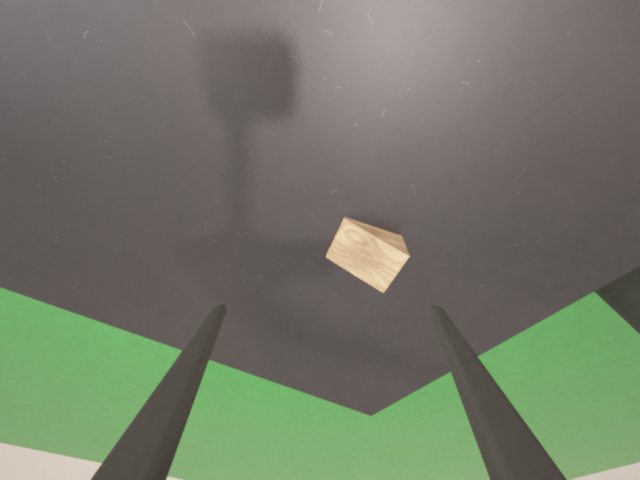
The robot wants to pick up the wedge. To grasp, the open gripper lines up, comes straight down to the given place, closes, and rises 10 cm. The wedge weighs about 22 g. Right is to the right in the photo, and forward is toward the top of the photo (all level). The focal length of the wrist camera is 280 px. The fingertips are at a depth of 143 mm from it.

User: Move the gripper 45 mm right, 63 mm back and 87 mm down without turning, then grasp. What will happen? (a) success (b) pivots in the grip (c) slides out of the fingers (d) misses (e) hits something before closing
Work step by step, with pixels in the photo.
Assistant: Open fingertips: (318, 281) and (435, 281)
Their height above the table: 15 mm
Way in: clear.
The fingers overlap it by 13 mm from their tips.
They meet a corner or a slope.
That's too steep for friction to hold.
Answer: c

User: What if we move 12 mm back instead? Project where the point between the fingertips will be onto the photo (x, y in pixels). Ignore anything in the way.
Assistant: (326, 323)

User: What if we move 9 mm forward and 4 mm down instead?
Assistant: (327, 290)

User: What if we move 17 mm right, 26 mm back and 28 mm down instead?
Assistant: (352, 302)
